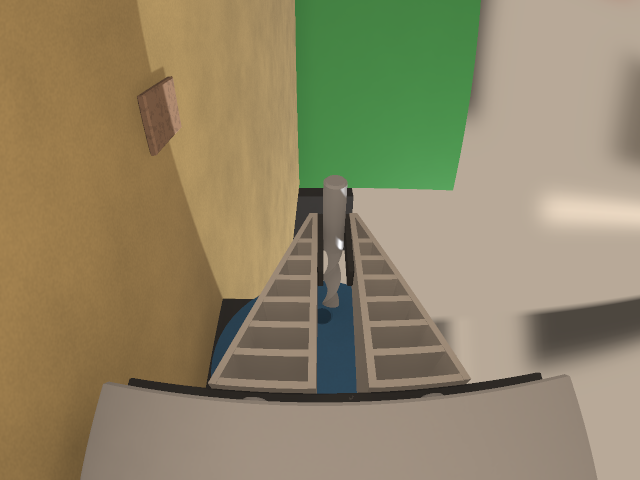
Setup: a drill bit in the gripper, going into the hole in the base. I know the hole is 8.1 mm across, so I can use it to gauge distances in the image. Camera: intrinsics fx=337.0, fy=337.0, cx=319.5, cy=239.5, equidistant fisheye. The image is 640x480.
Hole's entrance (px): (322, 314)
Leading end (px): (330, 304)
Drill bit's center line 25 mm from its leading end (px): (332, 267)
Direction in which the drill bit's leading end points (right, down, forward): [0.00, 0.71, 0.71]
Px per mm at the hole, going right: 2.3

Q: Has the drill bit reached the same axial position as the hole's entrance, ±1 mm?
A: Yes
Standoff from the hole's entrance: 0 mm
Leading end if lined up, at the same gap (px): (322, 314)
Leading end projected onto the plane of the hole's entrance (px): (330, 304)
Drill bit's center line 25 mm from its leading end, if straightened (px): (332, 267)

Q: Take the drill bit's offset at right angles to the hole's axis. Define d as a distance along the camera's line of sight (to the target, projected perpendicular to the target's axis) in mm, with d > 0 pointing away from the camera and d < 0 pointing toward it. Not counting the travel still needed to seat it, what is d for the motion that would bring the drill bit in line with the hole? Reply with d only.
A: -6

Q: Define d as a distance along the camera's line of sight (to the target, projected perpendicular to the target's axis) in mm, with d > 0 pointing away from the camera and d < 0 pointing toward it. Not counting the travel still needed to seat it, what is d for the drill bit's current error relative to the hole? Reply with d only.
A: 6
